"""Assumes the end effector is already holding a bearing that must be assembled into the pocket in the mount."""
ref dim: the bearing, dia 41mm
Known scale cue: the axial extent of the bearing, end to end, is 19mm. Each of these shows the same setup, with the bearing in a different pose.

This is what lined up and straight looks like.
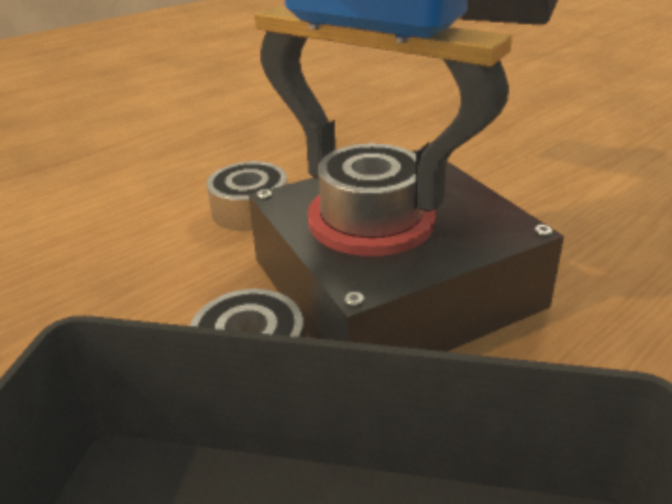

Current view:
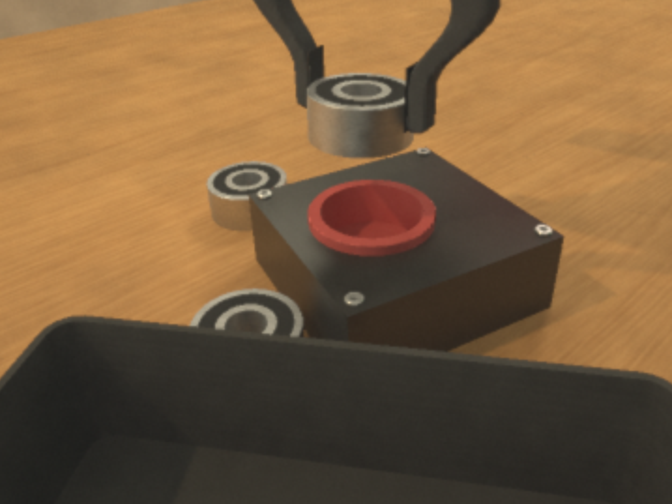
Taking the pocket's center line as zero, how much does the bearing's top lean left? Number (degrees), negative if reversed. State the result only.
-1.6
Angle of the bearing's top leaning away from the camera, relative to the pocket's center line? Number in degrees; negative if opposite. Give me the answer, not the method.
1.0
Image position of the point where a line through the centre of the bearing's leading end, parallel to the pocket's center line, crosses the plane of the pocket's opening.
(361, 199)
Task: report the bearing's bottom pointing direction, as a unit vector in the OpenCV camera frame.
[0.00, 0.87, 0.49]

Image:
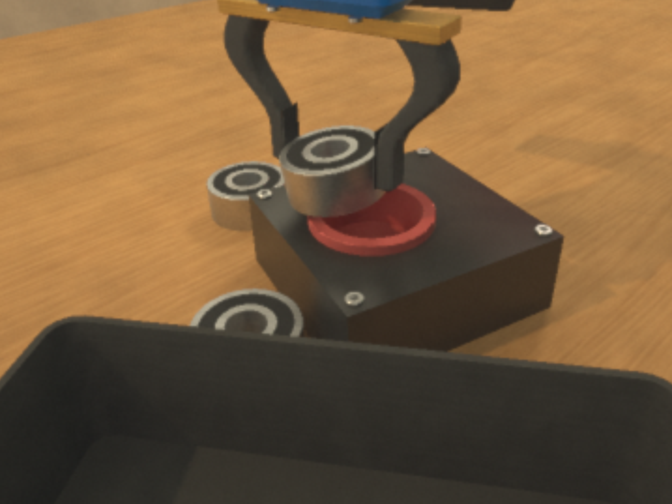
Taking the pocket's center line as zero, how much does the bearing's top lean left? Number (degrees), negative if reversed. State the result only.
7.8
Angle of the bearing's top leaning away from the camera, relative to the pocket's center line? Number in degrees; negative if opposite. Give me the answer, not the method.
-1.0
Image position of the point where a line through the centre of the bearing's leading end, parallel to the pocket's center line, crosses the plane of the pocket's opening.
(338, 200)
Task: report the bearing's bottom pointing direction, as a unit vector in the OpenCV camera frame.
[0.17, 0.84, 0.51]

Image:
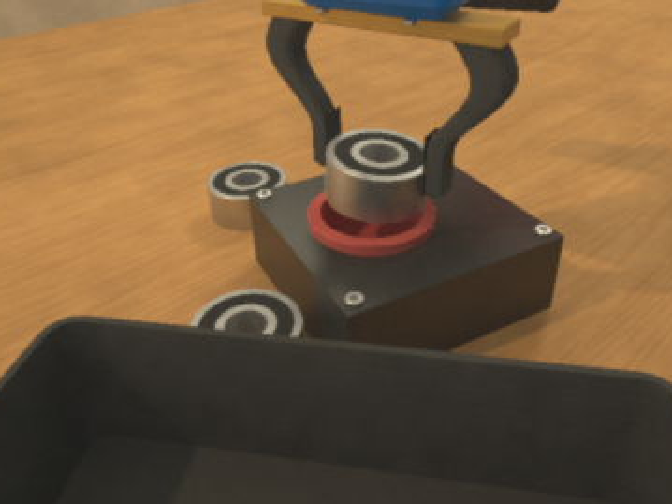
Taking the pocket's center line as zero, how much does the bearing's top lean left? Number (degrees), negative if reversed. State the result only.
-4.7
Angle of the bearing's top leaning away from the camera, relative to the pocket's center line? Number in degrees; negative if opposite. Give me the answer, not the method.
-2.6
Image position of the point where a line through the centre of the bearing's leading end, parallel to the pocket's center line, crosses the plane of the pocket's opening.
(375, 206)
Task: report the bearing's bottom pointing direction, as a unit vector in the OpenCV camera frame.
[-0.05, 0.84, 0.55]

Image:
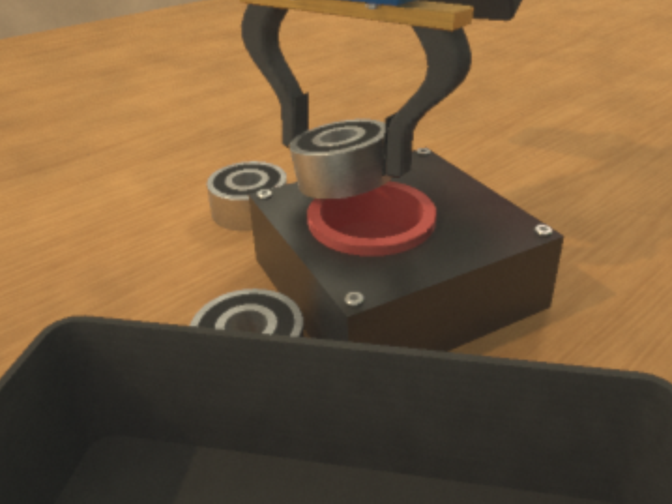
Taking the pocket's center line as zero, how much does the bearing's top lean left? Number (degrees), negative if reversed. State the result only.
9.0
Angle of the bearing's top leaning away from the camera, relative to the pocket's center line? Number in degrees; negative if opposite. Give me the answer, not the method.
6.0
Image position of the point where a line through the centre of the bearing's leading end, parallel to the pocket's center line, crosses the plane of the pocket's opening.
(346, 189)
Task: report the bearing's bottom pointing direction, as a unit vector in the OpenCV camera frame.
[0.18, 0.90, 0.40]

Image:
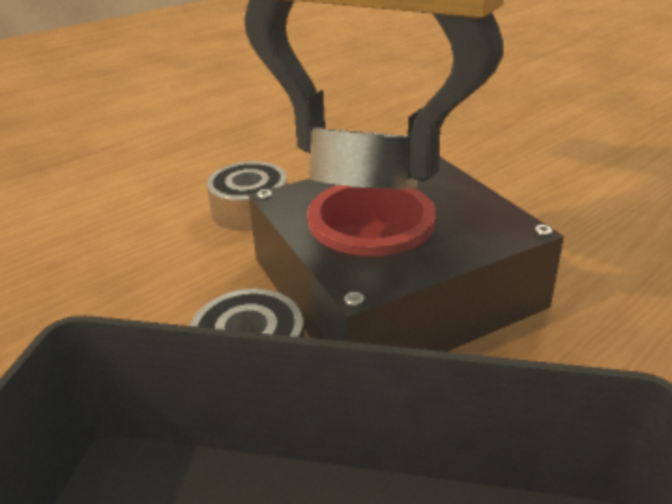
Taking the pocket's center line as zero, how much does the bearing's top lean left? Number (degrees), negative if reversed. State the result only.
-5.2
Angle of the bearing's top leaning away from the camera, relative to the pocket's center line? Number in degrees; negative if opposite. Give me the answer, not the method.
23.4
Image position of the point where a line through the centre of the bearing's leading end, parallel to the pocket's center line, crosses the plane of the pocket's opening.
(362, 217)
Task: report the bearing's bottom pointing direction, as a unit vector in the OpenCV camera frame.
[-0.08, 0.99, 0.12]

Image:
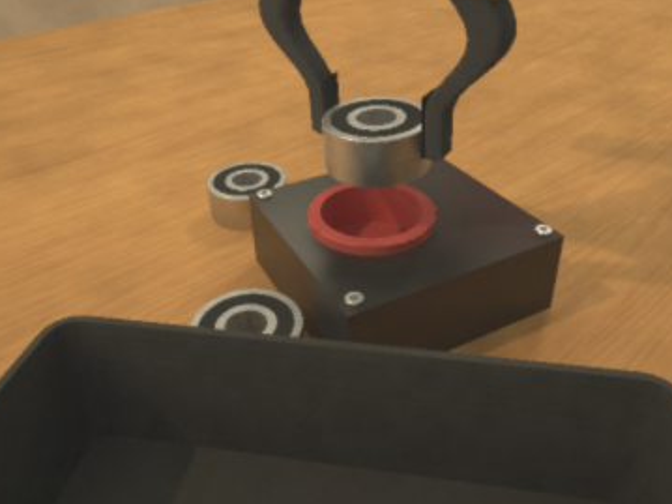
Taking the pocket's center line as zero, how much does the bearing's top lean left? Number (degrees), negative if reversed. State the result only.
1.8
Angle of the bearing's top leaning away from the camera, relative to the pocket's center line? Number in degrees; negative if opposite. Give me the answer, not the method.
-1.1
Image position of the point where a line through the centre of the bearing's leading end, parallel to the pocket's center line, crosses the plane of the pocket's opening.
(377, 204)
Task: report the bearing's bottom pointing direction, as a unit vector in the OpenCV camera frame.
[0.06, 0.85, 0.52]

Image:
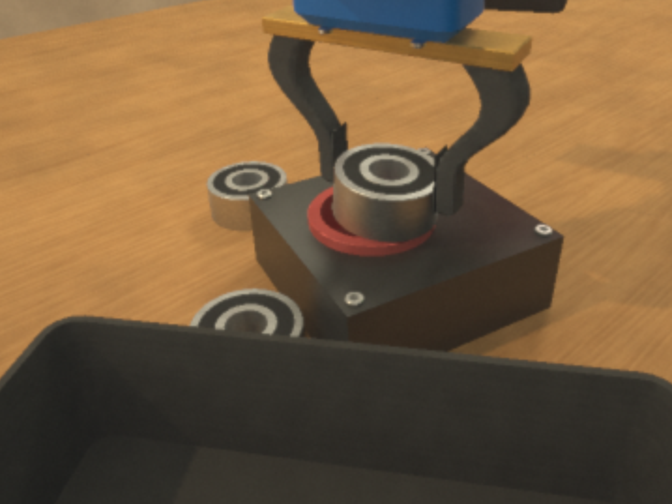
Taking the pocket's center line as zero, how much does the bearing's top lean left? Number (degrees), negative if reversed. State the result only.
-4.4
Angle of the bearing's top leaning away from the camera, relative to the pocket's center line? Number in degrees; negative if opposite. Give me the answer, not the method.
-3.5
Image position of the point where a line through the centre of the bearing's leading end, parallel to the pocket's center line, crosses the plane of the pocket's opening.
(384, 214)
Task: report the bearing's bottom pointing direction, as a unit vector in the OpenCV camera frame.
[-0.04, 0.83, 0.56]
